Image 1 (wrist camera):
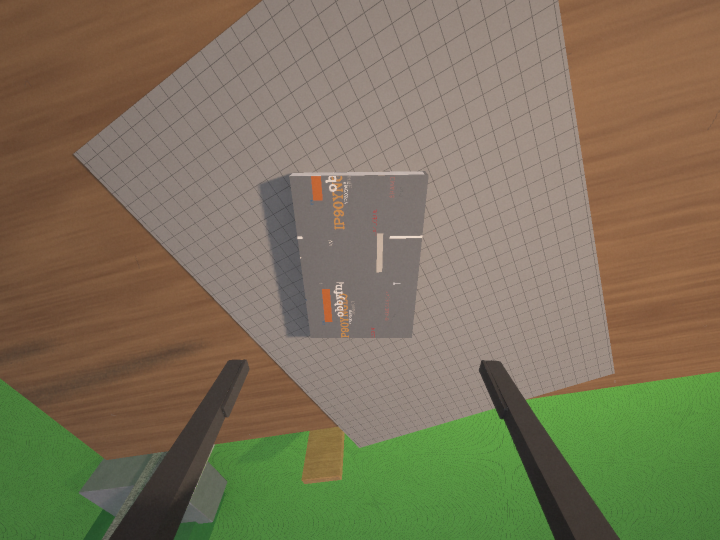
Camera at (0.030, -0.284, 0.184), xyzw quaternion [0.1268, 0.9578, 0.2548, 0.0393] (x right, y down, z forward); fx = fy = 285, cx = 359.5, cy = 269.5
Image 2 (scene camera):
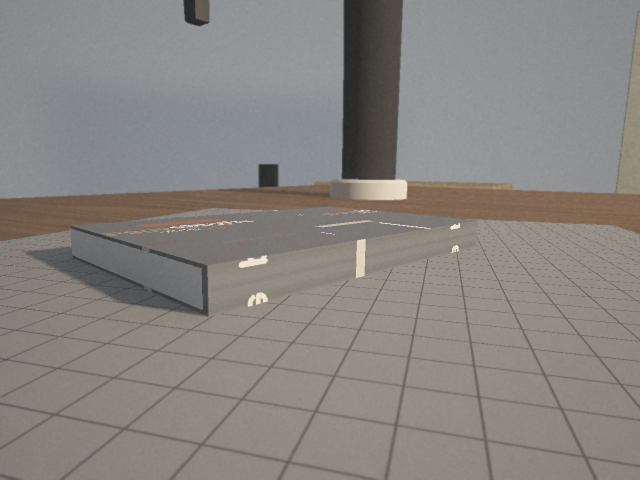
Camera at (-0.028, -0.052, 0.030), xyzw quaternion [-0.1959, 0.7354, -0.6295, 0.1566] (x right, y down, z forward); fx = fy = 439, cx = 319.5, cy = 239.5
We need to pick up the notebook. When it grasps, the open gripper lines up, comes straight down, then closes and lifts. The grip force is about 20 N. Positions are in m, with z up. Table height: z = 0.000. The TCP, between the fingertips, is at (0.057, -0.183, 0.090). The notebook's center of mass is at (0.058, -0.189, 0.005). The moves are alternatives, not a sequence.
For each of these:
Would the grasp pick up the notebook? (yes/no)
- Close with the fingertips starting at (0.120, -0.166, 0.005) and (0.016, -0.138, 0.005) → yes
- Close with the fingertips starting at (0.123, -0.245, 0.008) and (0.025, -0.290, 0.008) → no
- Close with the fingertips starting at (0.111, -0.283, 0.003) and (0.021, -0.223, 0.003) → no
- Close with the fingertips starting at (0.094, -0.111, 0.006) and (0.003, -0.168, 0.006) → no
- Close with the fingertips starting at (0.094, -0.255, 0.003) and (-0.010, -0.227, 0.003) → yes
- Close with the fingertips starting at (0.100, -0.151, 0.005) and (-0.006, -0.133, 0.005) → no
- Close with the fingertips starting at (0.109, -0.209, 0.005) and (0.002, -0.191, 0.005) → yes
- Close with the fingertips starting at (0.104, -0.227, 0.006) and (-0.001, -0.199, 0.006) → yes
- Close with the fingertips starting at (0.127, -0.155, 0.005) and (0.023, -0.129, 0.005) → yes
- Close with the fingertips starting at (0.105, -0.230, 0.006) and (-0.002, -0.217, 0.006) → yes
